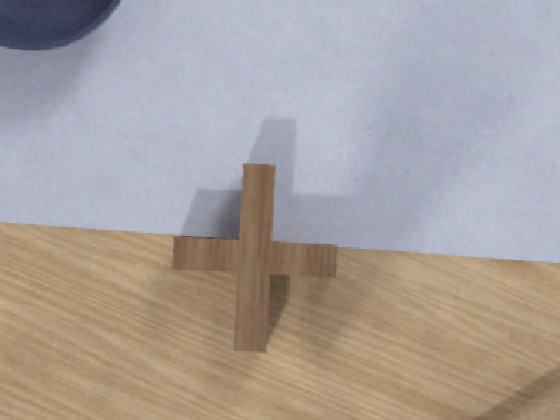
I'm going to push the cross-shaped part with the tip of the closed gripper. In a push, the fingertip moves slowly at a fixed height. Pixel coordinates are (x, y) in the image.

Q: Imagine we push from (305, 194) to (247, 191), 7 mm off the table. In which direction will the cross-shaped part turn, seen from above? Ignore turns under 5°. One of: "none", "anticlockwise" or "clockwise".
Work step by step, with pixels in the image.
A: In the image, it goes mostly left.
The center of mass is at (255, 256).
The push's line passes above the center of mass.
Pushing left, above the center of mass, turns it counterclockwise.
Answer: anticlockwise
